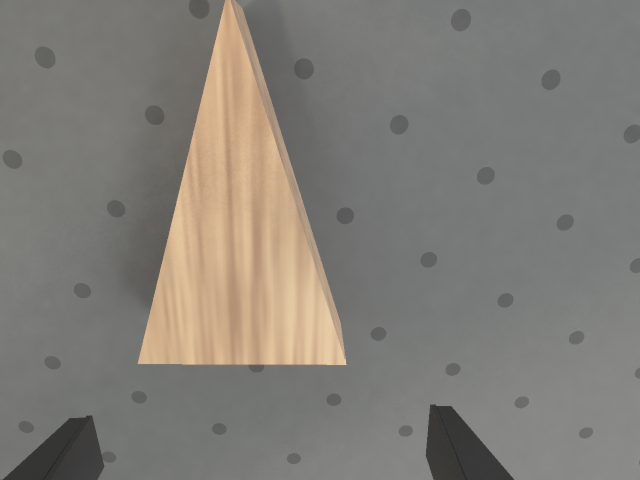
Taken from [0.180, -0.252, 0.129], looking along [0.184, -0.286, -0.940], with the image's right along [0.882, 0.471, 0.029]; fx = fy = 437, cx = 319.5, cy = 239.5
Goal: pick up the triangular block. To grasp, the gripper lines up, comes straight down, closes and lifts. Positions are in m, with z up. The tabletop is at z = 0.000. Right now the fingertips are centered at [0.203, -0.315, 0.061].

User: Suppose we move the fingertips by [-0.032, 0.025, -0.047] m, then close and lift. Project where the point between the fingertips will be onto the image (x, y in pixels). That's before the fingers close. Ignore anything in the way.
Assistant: [211, 195]

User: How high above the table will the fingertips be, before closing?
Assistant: 0.014 m

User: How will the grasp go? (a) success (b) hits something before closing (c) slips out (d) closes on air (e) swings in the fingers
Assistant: a

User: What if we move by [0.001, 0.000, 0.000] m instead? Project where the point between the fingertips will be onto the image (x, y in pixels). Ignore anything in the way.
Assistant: [267, 436]

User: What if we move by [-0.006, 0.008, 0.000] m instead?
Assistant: [252, 395]

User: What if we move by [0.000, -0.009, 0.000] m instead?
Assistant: [245, 466]

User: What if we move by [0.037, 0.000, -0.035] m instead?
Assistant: [392, 389]

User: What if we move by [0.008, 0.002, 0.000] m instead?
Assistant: [304, 441]

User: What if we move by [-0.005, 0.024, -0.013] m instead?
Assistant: [299, 296]
